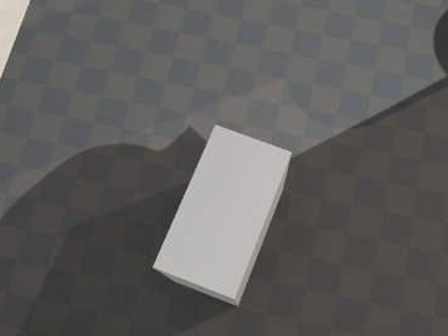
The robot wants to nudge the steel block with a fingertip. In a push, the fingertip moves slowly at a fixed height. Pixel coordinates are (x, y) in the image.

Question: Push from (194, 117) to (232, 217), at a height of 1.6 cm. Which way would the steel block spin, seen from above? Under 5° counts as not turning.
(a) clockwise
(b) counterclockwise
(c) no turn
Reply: a
